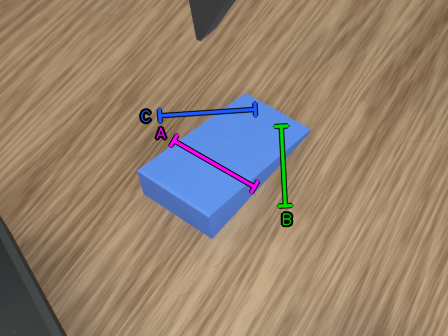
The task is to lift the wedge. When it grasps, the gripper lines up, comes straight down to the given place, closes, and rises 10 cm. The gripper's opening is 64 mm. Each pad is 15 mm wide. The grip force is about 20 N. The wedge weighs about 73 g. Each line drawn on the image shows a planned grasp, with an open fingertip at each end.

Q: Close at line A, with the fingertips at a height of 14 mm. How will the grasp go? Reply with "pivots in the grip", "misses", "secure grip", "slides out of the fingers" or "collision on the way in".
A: secure grip
